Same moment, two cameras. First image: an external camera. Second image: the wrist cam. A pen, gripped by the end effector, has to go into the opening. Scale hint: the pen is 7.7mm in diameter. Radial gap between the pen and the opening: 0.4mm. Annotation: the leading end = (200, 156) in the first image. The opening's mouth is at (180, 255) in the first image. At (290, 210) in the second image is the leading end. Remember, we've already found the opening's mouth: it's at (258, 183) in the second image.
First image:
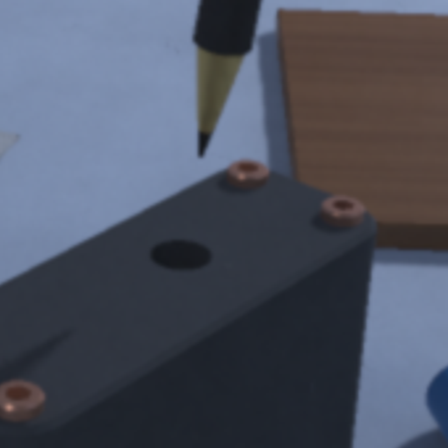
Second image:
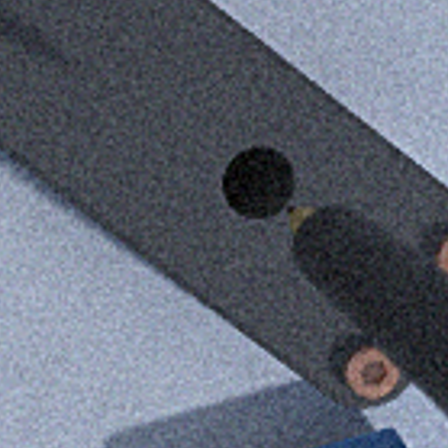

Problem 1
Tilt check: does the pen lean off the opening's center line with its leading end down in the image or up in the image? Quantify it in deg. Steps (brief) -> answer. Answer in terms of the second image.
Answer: Leading end at (290, 210)
30 mm back along its center line: (379, 284)
If it were straight, that would be at (389, 240)
The difference has a component of 44.5 px down in the image
At about 12.09 px/mm, that's 44.5 / 12.09 = 3.7 mm
Its back end leans asin(3.7 / 30) = 7° that way, so its leading end points up in the image
Answer: up, 7 degrees
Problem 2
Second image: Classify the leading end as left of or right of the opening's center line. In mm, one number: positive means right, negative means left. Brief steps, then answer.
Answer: Leading end at (290, 210), opening at (258, 183)
Gap along the axis ≈ 15.1 mm
Pushed straight in, it lands at (255, 199)
Its miss has a component of 3.0 px left
Scale that way ≈ 8.61 px/mm
Offset = 3.0 / 8.61 = 0.3 mm
Answer: -0.3
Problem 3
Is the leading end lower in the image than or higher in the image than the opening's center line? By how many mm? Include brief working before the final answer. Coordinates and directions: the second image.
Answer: Leading end at (290, 210), opening at (258, 183)
Gap along the axis ≈ 15.1 mm
Pushed straight in, it lands at (255, 199)
Its miss has a component of 16.7 px down in the image
Scale that way ≈ 8.62 px/mm
Offset = 16.7 / 8.62 = 1.9 mm
Answer: lower, 1.9 mm
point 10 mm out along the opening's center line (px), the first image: (184, 189)
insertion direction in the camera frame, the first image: [-0.02, 0.87, 0.50]
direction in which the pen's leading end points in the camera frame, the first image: [-0.14, 0.84, 0.52]
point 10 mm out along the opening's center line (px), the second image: (281, 188)
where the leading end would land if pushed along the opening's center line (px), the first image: (195, 257)
